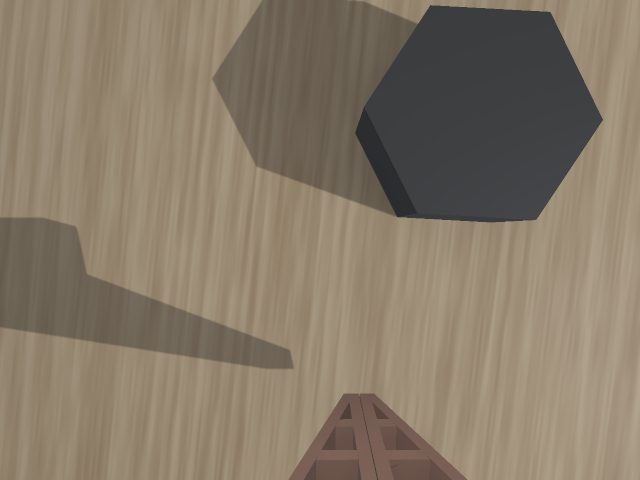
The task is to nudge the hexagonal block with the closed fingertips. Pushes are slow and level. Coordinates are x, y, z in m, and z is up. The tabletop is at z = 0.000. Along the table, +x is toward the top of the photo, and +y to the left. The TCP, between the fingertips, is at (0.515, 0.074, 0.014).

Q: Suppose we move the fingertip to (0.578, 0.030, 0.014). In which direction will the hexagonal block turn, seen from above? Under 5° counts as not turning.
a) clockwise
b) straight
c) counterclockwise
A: c

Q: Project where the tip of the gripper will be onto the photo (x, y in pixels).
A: (525, 168)
